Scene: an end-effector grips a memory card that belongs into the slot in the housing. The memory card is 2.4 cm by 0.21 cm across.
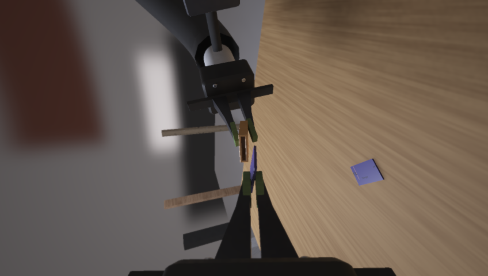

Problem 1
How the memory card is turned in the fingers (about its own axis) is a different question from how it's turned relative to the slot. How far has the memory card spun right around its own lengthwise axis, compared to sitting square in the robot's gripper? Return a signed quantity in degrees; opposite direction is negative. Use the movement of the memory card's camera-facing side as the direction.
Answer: 10
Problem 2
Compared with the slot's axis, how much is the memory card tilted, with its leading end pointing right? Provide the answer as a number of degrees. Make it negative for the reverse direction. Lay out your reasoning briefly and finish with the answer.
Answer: Leading end at (253, 157)
30 mm back along its center line: (253, 179)
If it were straight, that would be at (253, 179)
The difference has a component of 0.6 px left
At about 1.35 px/mm, that's 0.6 / 1.35 = 0.4 mm
Its rear end leans asin(0.4 / 30) = 1° that way, so its leading end points right
So: 1
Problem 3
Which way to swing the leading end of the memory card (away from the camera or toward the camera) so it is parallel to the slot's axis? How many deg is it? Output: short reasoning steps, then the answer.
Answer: If it were straight, the memory card would be seen about 33° from end-on
It's seen about 34° from end-on
Its rear end leans 34 - 33 = 1° away from the camera, so its leading end points toward the camera
So: 1 deg away
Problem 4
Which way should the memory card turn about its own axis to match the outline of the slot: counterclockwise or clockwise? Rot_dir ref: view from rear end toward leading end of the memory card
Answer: counterclockwise
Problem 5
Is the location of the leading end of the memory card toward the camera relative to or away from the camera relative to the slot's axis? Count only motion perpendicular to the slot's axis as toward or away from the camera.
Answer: away
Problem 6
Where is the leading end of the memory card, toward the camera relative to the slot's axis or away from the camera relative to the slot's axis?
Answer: away
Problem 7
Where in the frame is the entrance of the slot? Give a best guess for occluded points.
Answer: (243, 149)
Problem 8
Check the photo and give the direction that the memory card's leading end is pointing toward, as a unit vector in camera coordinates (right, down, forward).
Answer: [0.04, -0.46, 0.89]
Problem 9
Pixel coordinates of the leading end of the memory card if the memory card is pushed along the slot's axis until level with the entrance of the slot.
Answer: (252, 152)
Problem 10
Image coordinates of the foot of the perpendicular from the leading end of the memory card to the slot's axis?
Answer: (243, 153)
